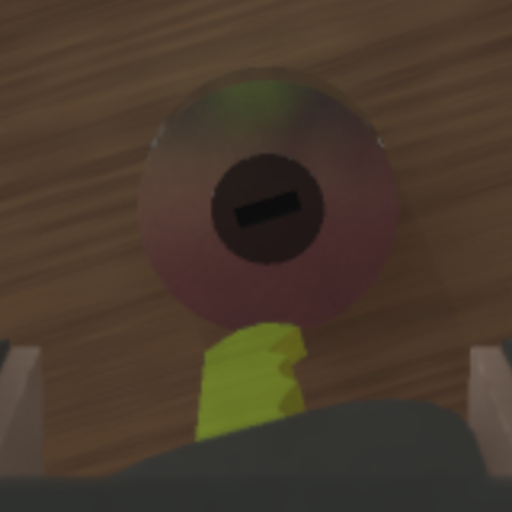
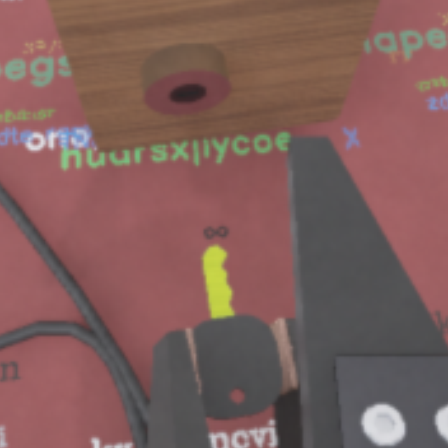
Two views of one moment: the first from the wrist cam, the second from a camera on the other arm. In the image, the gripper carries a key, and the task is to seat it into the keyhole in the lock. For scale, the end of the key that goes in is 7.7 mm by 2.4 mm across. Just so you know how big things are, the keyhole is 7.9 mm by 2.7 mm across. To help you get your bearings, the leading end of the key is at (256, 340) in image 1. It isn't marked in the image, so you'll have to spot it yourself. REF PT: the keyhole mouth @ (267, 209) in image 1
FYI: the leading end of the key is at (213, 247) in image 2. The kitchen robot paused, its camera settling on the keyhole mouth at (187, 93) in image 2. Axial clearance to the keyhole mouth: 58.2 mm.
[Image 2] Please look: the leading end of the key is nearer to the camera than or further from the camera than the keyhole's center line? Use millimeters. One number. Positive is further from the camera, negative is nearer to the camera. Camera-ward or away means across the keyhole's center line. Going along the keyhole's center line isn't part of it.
-3.9

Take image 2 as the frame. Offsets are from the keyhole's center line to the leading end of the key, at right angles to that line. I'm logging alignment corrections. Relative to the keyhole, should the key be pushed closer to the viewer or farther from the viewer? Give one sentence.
It should be pushed farther from the viewer.

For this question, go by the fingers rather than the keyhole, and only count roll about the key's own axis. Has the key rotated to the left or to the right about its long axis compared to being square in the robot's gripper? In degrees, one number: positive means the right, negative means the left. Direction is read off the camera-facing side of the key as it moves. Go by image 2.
-16
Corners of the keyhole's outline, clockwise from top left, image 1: (233, 208), (295, 189), (302, 210), (239, 229)
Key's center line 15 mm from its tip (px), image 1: (255, 411)
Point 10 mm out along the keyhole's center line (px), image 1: (268, 230)
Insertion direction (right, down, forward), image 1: [0.00, -0.13, 0.99]
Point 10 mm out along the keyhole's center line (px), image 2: (191, 118)
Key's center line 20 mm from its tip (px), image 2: (223, 311)
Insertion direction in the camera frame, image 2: [-0.17, -0.87, 0.45]
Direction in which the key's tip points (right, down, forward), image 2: [-0.17, -0.88, 0.45]
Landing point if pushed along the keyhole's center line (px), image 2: (187, 88)
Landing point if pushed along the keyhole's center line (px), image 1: (257, 179)

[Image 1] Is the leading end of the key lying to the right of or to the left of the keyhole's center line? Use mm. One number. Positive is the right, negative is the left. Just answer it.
-1.3

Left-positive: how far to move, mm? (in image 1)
-1.3 mm
